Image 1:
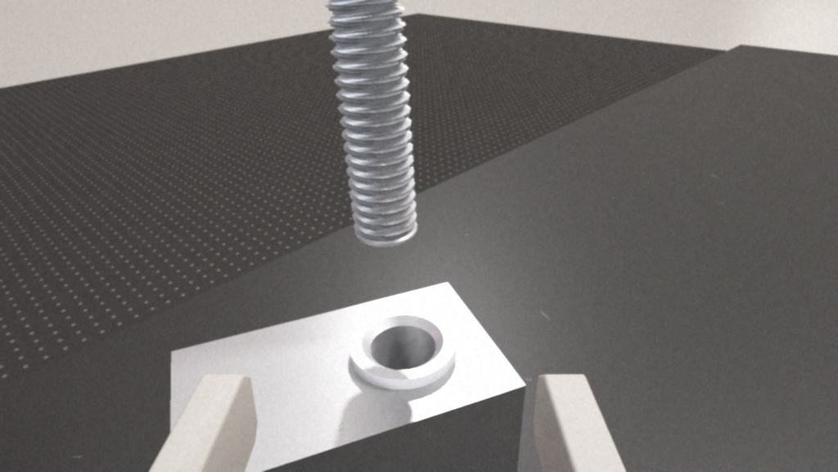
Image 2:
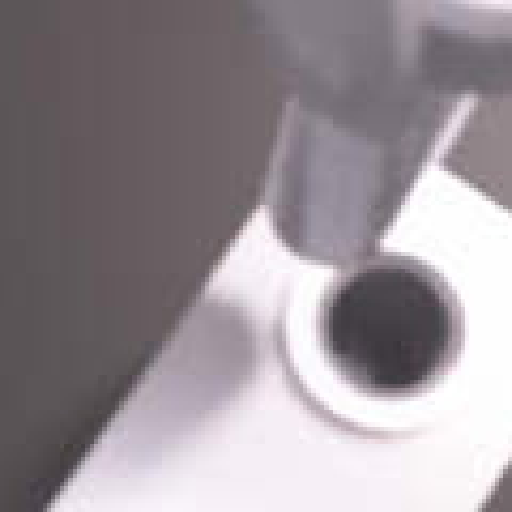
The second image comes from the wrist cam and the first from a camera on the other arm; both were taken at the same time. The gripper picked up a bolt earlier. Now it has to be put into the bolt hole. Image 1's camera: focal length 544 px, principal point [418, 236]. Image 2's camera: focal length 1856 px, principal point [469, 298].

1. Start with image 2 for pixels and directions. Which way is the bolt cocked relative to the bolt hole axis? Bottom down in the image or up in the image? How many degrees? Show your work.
Bottom at [330, 205]
20 mm back along its center line: [351, 158]
If it were straight, that would be at [355, 155]
The difference has a component of 3.2 px down in the image
At about 9.09 px/mm, that's 3.2 / 9.09 = 0.4 mm
Its rear end leans asin(0.4 / 20) = 1° that way, so its bottom points up in the image
Answer: up, 1°
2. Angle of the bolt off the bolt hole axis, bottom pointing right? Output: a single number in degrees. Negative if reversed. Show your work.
Bottom at [330, 205]
20 mm back along its center line: [351, 158]
If it were straight, that would be at [355, 155]
The difference has a component of 3.8 px left
At about 9.42 px/mm, that's 3.8 / 9.42 = 0.4 mm
Its rear end leans asin(0.4 / 20) = 1° that way, so its bottom points right
Answer: +1
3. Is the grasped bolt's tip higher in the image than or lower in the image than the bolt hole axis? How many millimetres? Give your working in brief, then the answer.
Bottom at [330, 205], bolt hole at [391, 325]
Gap along the axis ≈ 23.4 mm
Pushed straight in, it lands at [307, 253]
Its miss has a component of 67.9 px up in the image
Scale that way ≈ 7.62 px/mm
Offset = 67.9 / 7.62 = 8.9 mm
Answer: higher, 8.9 mm
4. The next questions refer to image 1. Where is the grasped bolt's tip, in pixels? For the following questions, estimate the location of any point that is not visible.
[386, 231]
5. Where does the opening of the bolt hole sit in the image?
[402, 340]
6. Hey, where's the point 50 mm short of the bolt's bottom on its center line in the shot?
[366, 17]
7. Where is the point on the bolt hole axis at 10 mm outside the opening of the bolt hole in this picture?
[401, 308]
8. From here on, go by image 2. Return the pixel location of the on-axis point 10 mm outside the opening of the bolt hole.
[404, 308]
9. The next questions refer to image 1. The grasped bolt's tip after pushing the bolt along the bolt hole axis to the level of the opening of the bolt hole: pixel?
[391, 306]
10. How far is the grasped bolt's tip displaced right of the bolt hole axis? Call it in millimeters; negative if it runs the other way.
-2.4
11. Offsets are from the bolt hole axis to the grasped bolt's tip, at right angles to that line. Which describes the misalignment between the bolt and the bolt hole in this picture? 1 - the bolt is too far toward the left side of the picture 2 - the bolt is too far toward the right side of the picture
1
